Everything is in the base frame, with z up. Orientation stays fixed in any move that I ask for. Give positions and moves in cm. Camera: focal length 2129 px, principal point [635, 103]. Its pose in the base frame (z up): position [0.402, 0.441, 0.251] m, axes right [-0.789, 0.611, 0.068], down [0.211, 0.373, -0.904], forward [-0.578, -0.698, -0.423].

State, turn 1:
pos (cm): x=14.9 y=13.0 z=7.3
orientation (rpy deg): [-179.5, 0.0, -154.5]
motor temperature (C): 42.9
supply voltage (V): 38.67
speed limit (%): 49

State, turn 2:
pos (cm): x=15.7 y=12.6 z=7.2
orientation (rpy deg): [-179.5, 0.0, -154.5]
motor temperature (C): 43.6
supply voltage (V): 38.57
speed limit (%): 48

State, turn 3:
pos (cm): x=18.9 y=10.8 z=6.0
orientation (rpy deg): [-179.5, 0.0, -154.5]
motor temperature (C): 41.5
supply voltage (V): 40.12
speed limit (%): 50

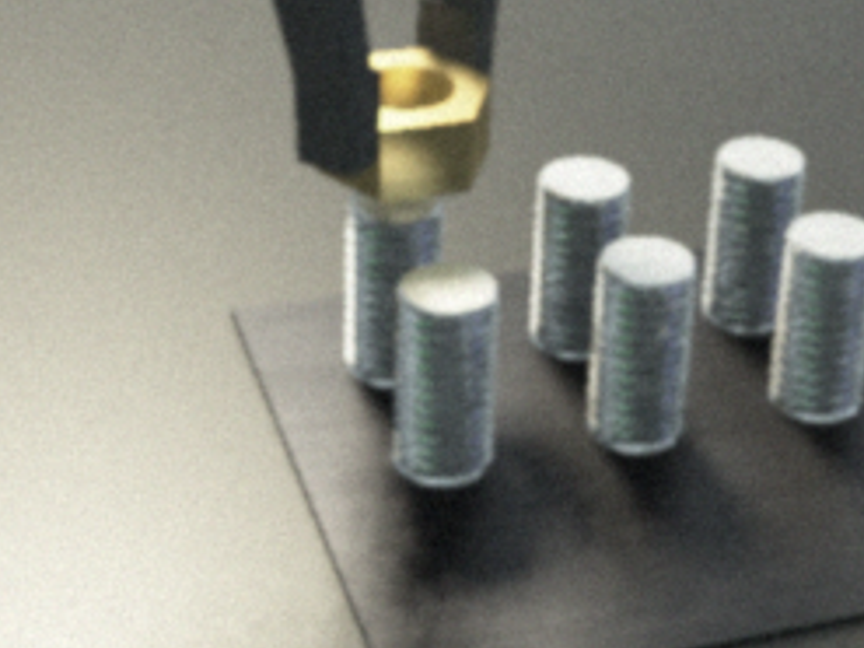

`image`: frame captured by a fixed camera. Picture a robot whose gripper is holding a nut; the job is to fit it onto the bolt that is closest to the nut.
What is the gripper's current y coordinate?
10.8 cm
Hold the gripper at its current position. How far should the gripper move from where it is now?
x=0.0 y=0.0 z=0.0
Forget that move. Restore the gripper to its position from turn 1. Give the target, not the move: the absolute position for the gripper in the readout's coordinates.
x=14.9 y=13.0 z=7.3
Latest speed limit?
50%
